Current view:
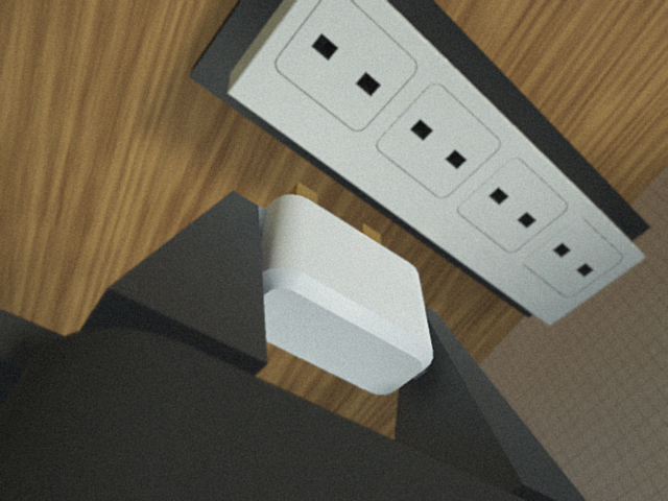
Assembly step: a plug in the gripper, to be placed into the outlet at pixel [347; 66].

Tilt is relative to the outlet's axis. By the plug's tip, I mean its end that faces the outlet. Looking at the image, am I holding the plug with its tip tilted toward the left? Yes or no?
No
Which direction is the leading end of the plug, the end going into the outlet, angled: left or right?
right
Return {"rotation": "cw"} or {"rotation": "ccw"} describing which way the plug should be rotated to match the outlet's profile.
{"rotation": "cw"}
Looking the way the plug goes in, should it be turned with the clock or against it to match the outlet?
With it
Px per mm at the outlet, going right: 2.7
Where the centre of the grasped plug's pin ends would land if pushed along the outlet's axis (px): (315,107)
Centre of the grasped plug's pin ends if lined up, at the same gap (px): (383,159)
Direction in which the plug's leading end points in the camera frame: [0.01, -0.61, 0.79]
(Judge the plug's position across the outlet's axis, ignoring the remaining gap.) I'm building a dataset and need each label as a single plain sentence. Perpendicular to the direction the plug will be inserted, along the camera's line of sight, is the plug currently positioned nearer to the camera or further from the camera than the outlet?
It is positioned further from the camera.
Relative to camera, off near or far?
Far
